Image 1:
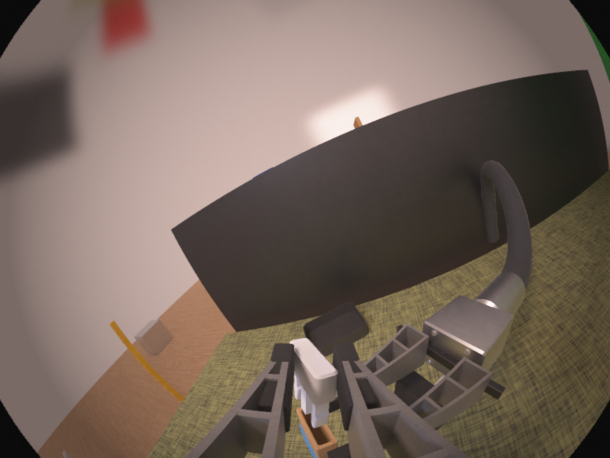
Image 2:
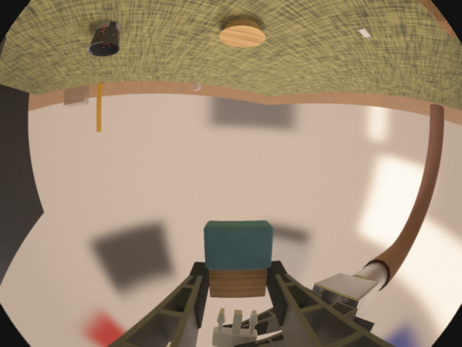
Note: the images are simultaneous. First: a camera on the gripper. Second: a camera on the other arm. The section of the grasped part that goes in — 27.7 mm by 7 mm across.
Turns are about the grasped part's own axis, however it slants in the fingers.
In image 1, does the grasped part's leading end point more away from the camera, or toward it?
away

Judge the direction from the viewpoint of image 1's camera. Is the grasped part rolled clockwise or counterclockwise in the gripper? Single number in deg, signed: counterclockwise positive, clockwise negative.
22
